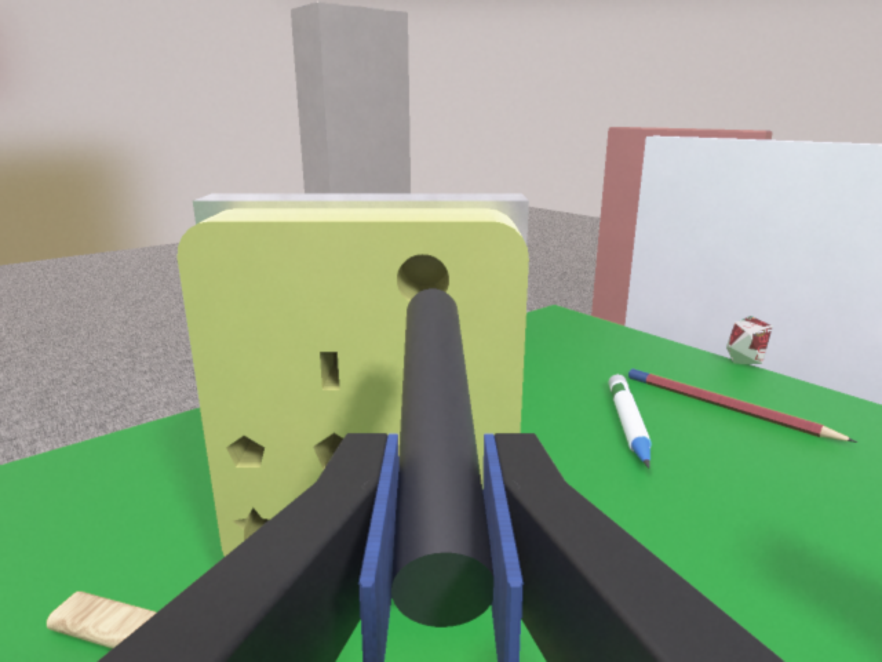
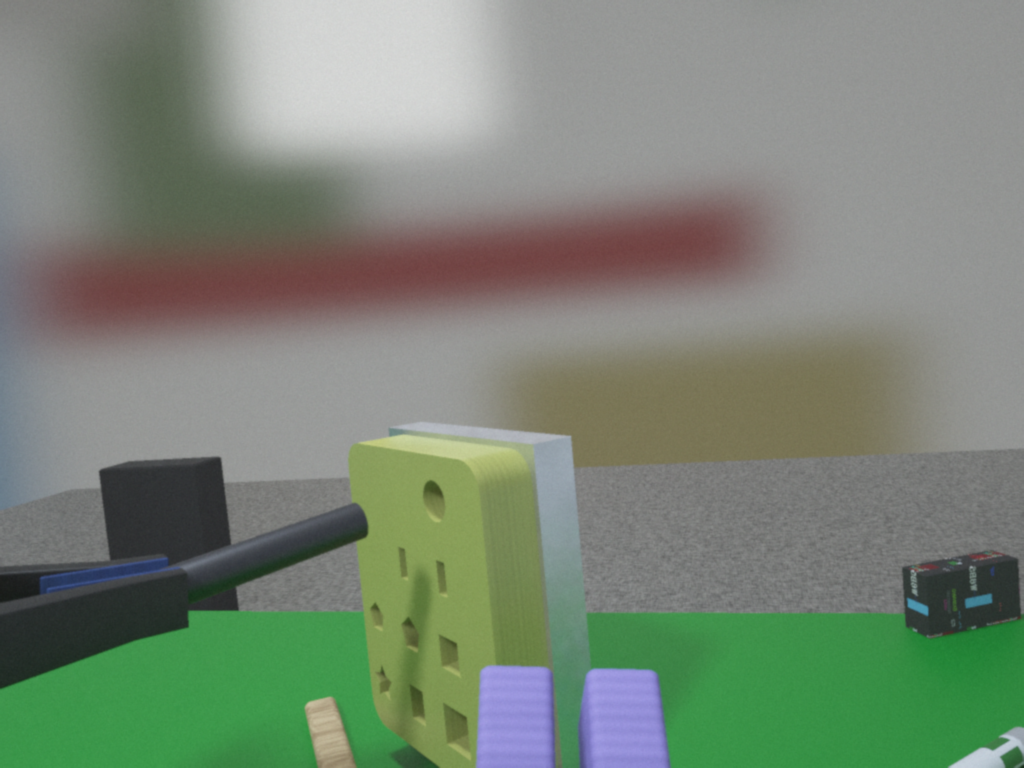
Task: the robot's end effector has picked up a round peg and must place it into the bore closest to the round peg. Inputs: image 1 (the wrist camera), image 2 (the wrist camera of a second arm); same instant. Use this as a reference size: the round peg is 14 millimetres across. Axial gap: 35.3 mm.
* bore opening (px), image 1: (423, 280)
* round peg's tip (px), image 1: (432, 313)
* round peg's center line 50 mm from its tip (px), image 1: (436, 416)
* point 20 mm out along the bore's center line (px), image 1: (421, 298)
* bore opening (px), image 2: (433, 501)
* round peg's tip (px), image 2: (359, 520)
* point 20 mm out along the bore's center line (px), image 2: (390, 511)
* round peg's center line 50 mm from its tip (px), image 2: (230, 567)
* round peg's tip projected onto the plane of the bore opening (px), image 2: (438, 501)
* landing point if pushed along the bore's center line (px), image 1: (433, 278)

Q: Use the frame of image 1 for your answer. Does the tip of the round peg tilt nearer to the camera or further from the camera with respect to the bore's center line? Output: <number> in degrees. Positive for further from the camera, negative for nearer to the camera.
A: -5

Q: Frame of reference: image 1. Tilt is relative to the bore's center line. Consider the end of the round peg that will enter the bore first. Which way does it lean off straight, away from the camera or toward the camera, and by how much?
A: Toward the camera, 5°

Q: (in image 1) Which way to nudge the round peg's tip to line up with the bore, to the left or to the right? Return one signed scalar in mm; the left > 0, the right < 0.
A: 3

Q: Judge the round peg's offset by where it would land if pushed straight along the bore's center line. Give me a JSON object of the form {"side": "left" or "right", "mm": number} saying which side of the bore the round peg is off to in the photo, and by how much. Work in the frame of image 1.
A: {"side": "right", "mm": 3}

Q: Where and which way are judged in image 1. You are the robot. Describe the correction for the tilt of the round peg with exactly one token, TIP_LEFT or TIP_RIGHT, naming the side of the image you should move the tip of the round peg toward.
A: TIP_RIGHT
